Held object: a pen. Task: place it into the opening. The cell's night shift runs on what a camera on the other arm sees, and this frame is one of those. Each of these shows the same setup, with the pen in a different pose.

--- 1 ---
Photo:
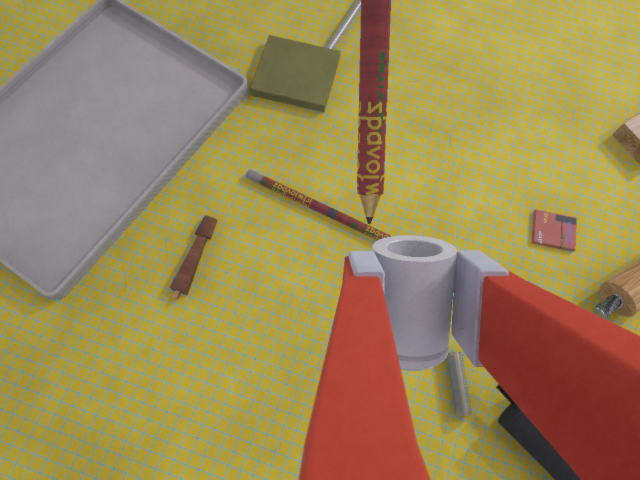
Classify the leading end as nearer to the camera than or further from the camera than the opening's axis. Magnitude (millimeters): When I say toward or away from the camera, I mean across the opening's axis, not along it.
0.1 mm further
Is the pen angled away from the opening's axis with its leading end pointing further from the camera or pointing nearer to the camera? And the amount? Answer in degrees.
0 deg
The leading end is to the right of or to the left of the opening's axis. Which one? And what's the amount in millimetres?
12.3 mm left
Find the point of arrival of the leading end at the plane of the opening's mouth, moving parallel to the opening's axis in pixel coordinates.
[368, 245]

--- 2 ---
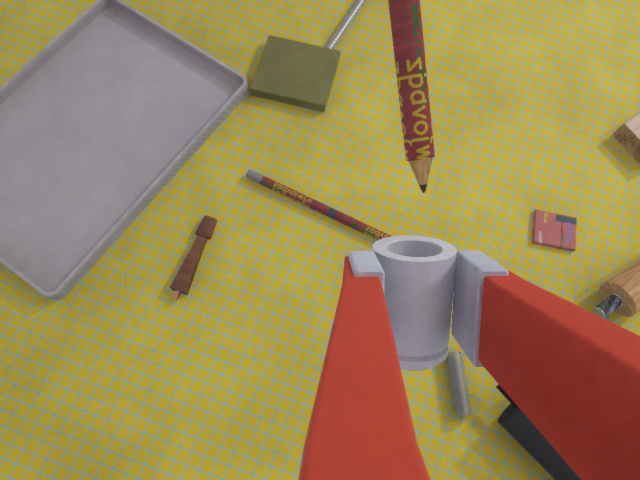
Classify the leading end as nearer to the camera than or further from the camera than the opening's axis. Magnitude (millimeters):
4.6 mm nearer
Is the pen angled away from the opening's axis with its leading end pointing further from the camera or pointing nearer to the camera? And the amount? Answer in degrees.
3 deg nearer
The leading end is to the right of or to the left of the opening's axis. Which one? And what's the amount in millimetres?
1.6 mm right
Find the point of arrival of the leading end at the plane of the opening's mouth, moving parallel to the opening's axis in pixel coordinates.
[420, 253]

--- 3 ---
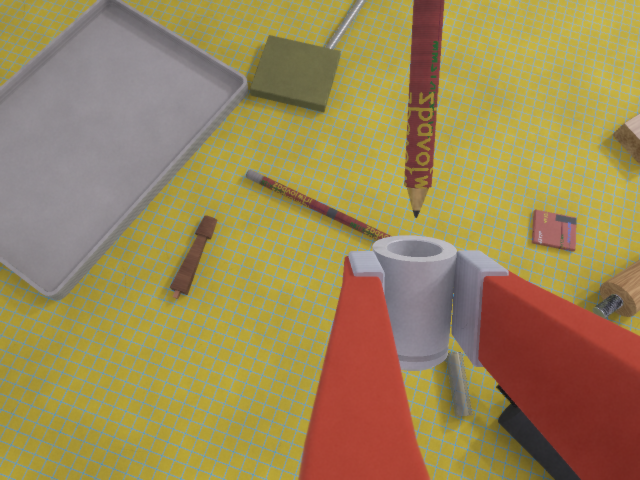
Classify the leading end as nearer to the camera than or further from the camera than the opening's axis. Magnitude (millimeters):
0.0 mm
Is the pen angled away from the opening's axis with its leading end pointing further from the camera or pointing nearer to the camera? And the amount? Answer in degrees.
0 deg
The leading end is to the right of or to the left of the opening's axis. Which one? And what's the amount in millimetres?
0.0 mm
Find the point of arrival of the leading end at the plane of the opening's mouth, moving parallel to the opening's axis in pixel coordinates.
[414, 247]

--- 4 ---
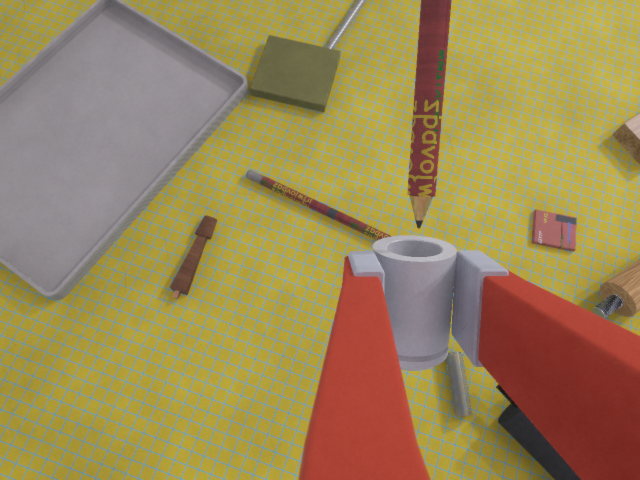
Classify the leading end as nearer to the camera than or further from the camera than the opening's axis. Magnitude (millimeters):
3.4 mm nearer
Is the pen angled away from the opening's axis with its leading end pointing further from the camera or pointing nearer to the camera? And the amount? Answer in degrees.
6 deg nearer
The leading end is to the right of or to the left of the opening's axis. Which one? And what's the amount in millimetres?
0.9 mm right
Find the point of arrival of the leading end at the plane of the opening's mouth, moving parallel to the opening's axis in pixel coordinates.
[417, 251]

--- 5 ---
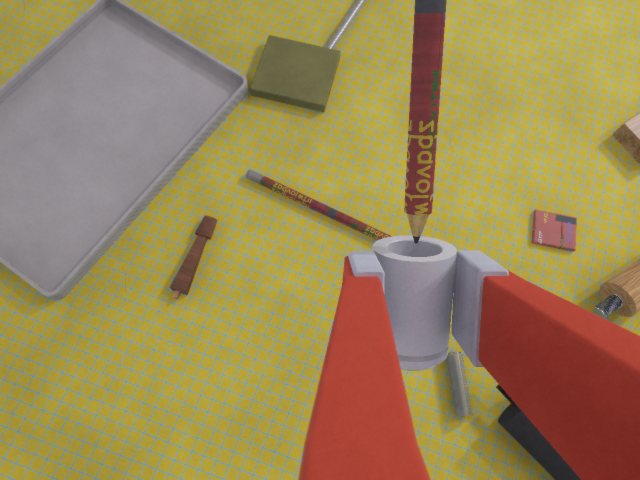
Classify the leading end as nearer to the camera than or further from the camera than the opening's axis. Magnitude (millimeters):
2.4 mm nearer
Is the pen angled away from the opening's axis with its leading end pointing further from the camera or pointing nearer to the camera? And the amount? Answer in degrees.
0 deg
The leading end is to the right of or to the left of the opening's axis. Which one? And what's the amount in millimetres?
0.4 mm right
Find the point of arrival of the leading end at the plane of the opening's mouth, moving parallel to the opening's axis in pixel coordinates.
[415, 250]

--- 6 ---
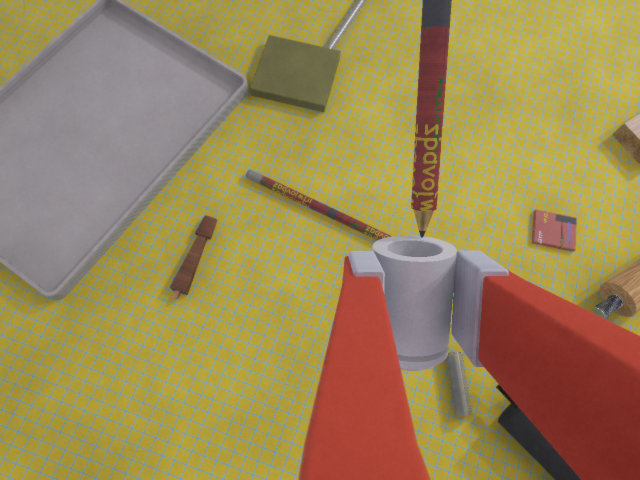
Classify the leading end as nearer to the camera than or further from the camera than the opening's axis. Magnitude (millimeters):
9.6 mm further
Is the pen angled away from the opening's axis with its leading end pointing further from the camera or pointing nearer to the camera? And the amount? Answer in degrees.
0 deg
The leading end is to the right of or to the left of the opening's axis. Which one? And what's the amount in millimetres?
1.9 mm right
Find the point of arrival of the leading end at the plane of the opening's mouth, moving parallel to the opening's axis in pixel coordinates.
[421, 237]

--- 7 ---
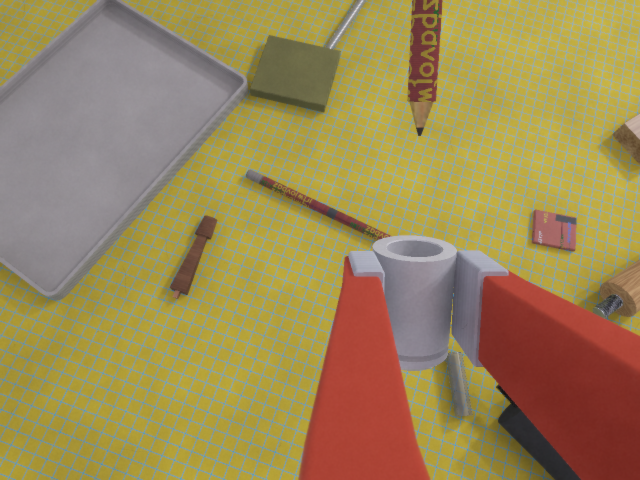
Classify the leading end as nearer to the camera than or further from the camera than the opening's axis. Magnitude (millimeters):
1.8 mm further
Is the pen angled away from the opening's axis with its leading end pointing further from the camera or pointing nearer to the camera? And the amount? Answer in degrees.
0 deg
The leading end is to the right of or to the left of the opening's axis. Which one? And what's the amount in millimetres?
0.3 mm left
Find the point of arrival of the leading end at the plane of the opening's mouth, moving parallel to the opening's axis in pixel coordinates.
[413, 245]
